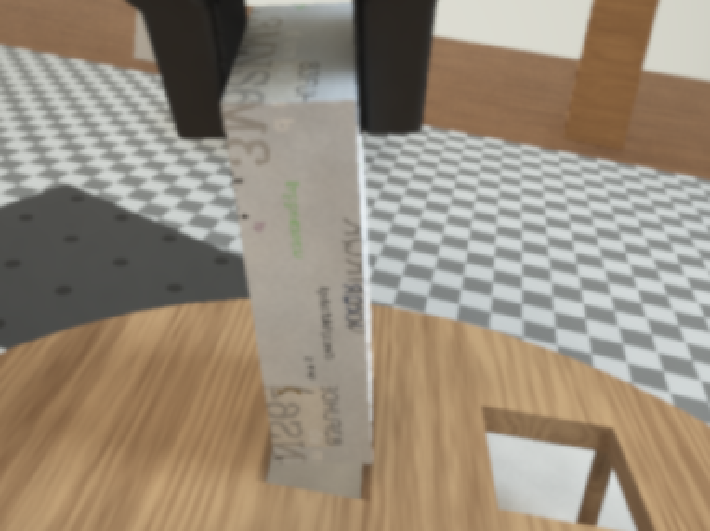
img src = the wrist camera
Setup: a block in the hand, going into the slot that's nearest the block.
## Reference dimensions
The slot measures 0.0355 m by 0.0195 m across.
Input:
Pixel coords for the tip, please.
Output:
(327, 387)

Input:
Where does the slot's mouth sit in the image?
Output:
(322, 423)

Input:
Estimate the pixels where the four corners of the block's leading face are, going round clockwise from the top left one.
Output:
(290, 325), (371, 325), (372, 464), (275, 463)

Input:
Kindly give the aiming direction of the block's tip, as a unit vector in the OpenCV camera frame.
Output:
[0.06, 0.87, 0.50]

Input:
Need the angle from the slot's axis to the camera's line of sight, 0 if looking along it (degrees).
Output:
51

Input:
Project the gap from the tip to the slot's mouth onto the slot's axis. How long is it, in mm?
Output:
8.8 mm

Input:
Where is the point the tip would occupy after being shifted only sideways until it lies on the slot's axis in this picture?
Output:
(327, 388)

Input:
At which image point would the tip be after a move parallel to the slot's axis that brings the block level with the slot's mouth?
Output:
(322, 422)

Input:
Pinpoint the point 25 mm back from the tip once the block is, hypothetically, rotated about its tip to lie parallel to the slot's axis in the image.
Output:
(342, 284)

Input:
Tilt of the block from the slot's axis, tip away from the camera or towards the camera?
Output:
Away

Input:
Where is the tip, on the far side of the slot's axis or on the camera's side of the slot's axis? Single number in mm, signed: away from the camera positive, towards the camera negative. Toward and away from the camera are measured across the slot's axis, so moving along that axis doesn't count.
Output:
0.3

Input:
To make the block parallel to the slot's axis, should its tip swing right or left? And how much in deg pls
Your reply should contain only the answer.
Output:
9° left

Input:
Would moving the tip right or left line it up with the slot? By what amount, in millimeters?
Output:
0.0 mm

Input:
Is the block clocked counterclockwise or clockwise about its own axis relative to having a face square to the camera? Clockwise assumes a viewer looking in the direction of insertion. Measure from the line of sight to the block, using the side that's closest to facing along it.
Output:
Clockwise

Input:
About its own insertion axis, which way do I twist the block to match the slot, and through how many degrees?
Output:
Clockwise, through 3 degrees.
